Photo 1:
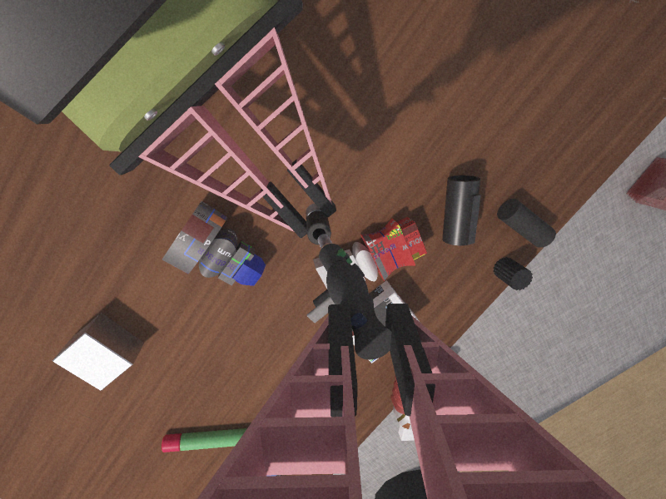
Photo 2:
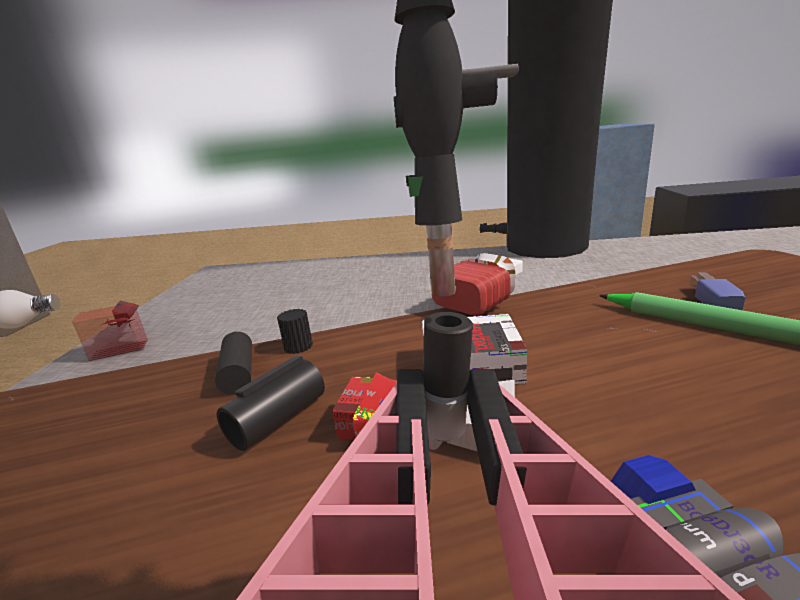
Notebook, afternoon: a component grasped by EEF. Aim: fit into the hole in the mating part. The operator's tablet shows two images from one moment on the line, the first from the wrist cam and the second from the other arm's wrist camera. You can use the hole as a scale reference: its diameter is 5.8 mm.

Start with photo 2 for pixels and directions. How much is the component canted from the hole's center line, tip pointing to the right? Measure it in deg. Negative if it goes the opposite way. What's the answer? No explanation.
6

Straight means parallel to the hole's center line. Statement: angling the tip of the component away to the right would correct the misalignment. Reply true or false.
false

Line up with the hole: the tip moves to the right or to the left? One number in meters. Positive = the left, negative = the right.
-0.0013

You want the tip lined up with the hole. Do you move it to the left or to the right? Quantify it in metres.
0.0013 m right

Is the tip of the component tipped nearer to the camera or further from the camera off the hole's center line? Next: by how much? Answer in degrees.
4 degrees nearer

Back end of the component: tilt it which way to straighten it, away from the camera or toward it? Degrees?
Toward the camera, 4°
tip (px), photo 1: [323, 239]
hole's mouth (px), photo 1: [319, 234]
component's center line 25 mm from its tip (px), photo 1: [337, 266]
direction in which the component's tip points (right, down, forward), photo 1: [-0.22, -0.42, 0.88]
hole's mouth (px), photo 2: [448, 321]
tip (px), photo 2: [443, 293]
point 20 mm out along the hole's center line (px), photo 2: [452, 228]
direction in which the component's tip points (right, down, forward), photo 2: [0.10, 0.95, 0.31]
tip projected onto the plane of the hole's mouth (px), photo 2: [442, 319]
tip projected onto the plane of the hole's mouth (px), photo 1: [322, 233]

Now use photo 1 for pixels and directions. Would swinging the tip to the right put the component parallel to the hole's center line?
yes

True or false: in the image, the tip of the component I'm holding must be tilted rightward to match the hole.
True
